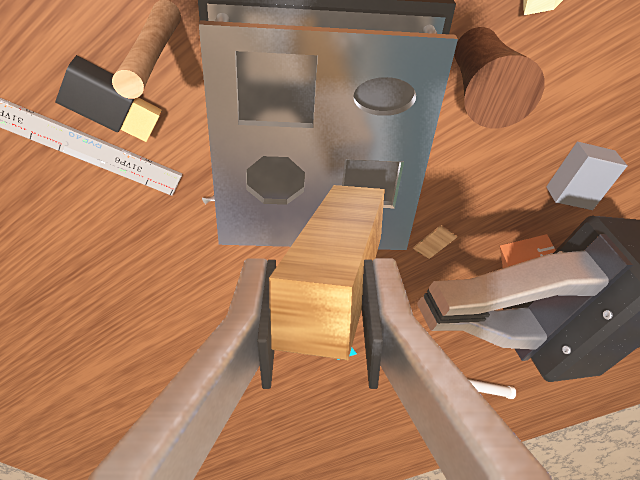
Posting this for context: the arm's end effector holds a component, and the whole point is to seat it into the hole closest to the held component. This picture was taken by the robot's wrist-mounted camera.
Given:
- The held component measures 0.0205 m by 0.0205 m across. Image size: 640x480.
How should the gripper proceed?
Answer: Tilt the component's back end 9.1 degrees right and 23.4 degrees away from the camera, pivoting on its tip. Turn it 4.0 degrees clockwise, as seen from its back end. Shift the component 7.0 mm right and 2.4 mm away from the camera. Then push it straight in.

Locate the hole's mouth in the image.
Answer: (370, 184)

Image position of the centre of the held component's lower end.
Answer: (357, 211)

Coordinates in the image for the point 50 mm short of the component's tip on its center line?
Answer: (337, 257)

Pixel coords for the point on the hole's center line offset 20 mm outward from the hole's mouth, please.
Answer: (375, 213)

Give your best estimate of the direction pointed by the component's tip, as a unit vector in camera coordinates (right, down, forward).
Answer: [0.20, -0.35, 0.92]

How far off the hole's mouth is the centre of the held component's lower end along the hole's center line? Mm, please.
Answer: 19.4 mm

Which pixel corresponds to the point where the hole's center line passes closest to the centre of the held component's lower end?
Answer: (375, 213)

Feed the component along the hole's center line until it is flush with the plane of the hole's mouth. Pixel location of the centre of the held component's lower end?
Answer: (354, 182)

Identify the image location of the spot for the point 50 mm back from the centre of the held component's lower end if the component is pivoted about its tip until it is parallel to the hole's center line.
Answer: (369, 304)

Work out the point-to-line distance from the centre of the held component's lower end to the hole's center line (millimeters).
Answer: 7.4 mm
